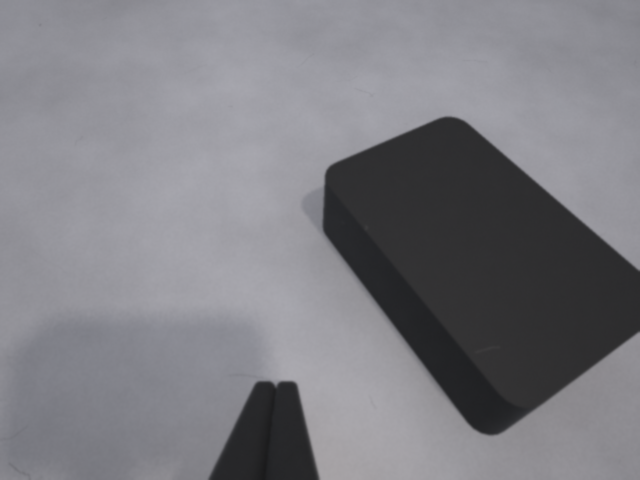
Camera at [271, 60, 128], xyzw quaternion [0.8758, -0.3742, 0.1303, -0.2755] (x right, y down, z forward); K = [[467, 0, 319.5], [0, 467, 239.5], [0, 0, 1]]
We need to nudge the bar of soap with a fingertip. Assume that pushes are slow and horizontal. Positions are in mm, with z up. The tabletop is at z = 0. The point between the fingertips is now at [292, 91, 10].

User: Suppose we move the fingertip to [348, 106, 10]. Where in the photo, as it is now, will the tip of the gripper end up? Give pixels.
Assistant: [370, 230]

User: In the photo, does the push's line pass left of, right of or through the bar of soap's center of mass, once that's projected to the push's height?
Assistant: Left of it

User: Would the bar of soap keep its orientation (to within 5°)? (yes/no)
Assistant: no
